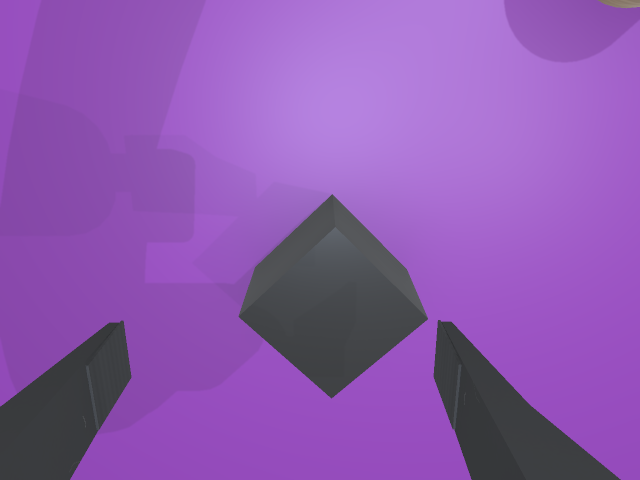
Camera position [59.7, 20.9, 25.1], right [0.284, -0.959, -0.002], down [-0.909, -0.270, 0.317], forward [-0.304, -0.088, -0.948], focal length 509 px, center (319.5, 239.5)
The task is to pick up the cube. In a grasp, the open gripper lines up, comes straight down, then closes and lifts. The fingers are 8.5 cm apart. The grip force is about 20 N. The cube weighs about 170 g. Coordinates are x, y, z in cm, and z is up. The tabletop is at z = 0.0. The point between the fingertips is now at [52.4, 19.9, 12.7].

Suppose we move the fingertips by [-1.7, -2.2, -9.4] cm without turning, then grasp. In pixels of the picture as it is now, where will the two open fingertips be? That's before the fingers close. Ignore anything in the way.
[241, 287] and [423, 287]

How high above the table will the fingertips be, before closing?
3.3 cm

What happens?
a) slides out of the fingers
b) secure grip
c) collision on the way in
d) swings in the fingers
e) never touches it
b

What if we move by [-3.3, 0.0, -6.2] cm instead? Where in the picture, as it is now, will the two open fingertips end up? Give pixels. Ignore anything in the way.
[169, 337] and [375, 336]

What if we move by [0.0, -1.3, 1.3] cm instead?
[160, 389] and [495, 389]
